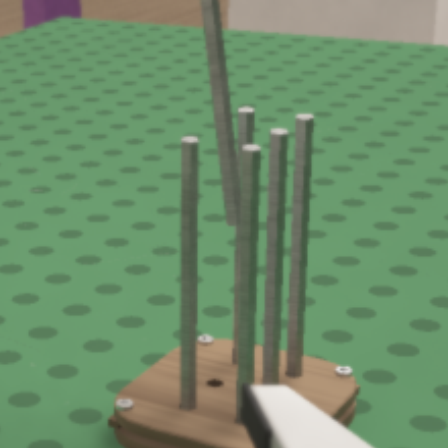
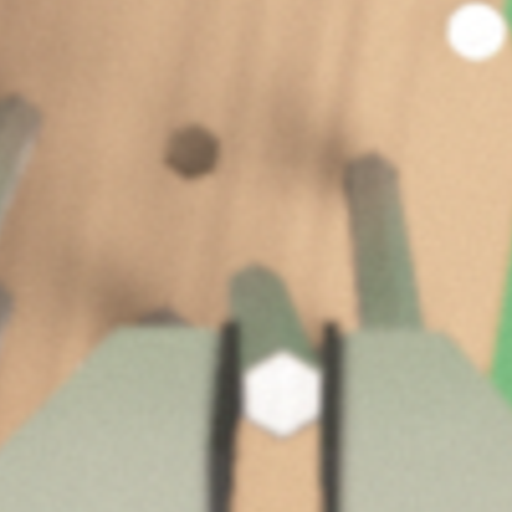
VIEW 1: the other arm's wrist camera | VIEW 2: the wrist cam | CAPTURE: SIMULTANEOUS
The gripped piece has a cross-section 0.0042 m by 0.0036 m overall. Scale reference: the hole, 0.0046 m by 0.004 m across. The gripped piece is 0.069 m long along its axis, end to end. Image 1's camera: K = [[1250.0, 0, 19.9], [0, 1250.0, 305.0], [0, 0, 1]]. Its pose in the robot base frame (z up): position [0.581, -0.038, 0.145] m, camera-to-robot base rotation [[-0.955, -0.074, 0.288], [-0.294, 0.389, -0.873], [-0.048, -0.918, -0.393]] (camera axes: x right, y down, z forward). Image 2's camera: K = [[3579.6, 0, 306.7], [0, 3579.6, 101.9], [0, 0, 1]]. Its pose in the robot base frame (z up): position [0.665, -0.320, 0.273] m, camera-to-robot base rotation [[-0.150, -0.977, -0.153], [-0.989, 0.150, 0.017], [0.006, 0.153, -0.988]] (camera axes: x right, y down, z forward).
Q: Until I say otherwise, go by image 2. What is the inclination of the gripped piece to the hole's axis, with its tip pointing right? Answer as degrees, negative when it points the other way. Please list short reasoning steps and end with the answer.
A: Tip at [254, 293]
50 mm back along its center line: [272, 359]
If it were straight, that would be at [246, 496]
The difference has a component of 26.3 px right
At about 19.76 px/mm, that's 26.3 / 19.76 = 1.3 mm
Its rear end leans asin(1.3 / 50) = 1° that way, so its tip points left
Final answer: -1
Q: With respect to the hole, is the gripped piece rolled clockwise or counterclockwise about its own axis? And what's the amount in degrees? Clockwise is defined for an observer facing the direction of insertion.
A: Counterclockwise, 9°
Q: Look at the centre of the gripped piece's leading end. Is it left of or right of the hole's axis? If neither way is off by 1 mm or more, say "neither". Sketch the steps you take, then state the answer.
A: Tip at [254, 293], hole at [192, 151]
Gap along the axis ≈ 38.9 mm
Pushed straight in, it lands at [259, 186]
Its miss has a component of 66.3 px right
Scale that way ≈ 13.3 px/mm
Offset = 66.3 / 13.3 = 5.0 mm
Final answer: Right
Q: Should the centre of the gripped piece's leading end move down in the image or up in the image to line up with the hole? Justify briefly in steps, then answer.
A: Tip at [254, 293], hole at [192, 151]
Gap along the axis ≈ 38.9 mm
Pushed straight in, it lands at [259, 186]
Its miss has a component of 34.7 px down in the image
Scale that way ≈ 13.11 px/mm
Offset = 34.7 / 13.11 = 2.6 mm
Final answer: Up
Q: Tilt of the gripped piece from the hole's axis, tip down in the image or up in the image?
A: Down
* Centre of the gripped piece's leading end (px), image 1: [235, 224]
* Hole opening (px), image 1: [215, 383]
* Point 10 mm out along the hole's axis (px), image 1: [215, 345]
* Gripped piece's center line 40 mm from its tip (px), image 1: [215, 50]
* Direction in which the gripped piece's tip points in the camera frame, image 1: [0.16, 0.94, 0.31]
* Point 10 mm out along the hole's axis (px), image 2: [189, 174]
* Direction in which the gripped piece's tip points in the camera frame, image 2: [-0.03, -0.01, 1.00]
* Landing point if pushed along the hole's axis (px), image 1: [231, 376]
